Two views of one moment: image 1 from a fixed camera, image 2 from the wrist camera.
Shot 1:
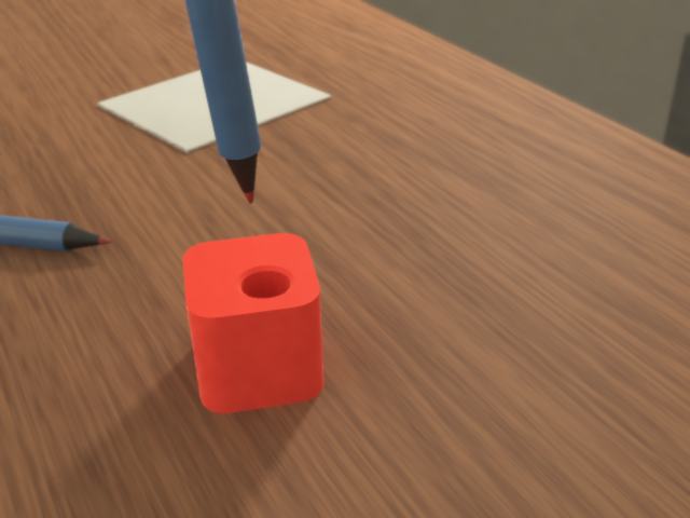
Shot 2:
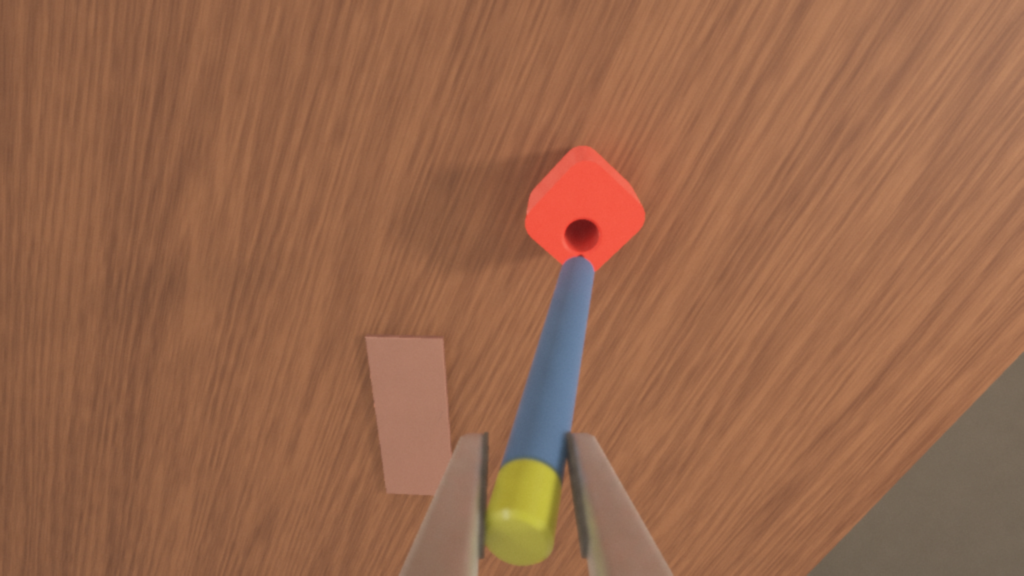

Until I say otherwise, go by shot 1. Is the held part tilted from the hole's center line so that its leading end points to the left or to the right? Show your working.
Leading end at [250, 202]
50 mm back along its center line: [218, 44]
If it were straight, that would be at [235, 37]
The difference has a component of 17.2 px to the left
At about 3.85 px/mm, that's 17.2 / 3.85 = 4.5 mm
Its back end leans asin(4.5 / 50) = 5° that way, so its leading end points to the right
So: right
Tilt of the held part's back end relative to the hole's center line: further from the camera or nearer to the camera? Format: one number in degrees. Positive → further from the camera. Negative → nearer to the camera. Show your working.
If it were straight, the held part would be seen about 61° from end-on
It's seen about 57° from end-on
Its back end leans 61 - 57 = 4° nearer to the camera, so its leading end points further from the camera
So: -4
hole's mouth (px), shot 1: [265, 281]
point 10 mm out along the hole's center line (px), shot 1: [263, 254]
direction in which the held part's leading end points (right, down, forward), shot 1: [0.09, 0.78, 0.62]
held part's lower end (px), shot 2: [581, 255]
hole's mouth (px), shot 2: [581, 236]
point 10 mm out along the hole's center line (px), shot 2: [582, 244]
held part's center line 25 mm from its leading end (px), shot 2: [576, 278]
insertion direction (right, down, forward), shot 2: [0.07, -0.40, 0.91]
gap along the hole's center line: 28.6 mm
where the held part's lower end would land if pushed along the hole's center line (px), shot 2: [578, 233]
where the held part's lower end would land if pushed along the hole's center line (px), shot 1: [258, 281]
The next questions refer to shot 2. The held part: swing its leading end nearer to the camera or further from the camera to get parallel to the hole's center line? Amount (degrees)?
2 degrees nearer
